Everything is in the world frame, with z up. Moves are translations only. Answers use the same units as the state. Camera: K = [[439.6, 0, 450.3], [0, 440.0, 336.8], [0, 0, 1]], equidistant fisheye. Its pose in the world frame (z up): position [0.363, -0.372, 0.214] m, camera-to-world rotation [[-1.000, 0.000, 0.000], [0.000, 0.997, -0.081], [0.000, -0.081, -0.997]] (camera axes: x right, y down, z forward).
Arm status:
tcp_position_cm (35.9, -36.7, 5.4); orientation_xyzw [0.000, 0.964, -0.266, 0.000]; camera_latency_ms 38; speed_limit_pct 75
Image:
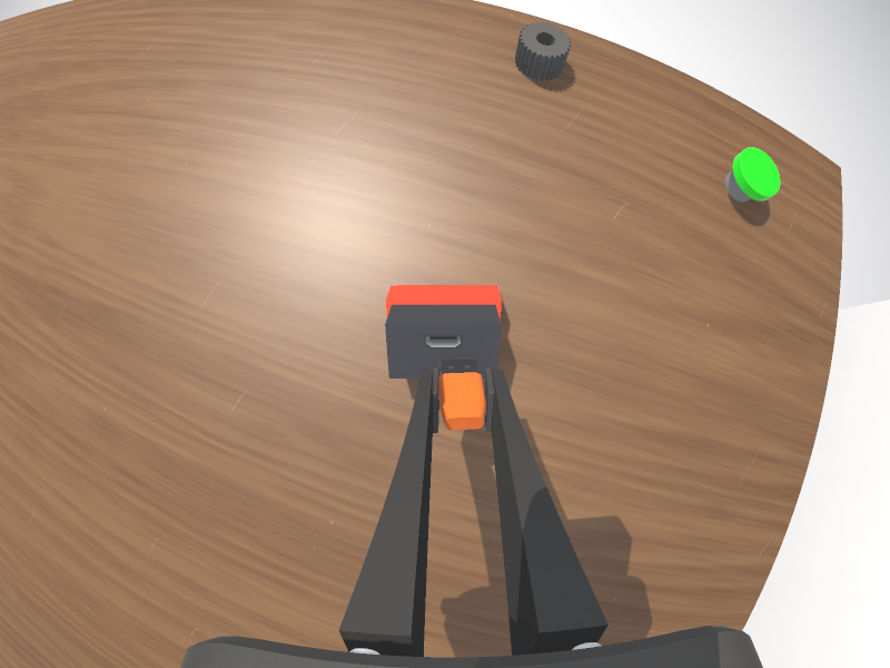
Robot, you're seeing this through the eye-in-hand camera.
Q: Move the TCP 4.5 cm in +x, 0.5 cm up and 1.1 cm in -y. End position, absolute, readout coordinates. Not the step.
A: (40.4, -37.8, 5.9)

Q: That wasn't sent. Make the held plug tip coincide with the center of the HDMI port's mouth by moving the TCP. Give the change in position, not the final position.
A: (0.6, -0.9, -0.8)
